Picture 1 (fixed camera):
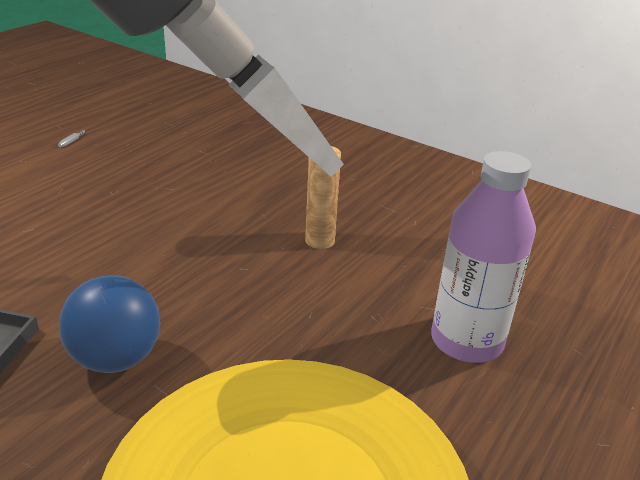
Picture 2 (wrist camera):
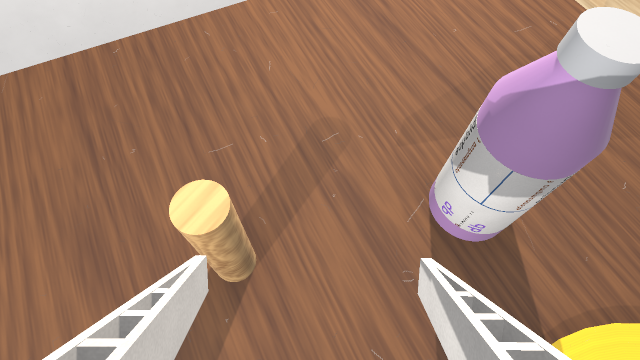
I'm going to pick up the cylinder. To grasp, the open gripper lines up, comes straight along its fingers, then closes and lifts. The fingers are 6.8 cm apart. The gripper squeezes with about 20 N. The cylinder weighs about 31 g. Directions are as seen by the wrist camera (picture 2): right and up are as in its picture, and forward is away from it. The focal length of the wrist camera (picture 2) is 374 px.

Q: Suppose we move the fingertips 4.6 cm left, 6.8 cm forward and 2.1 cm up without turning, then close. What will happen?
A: It's held firmly, and lifts cleanly.

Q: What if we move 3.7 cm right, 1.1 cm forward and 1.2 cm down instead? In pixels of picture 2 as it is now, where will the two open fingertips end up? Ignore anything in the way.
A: (323, 299) and (516, 301)

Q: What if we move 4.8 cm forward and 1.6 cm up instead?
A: (239, 210) and (390, 212)
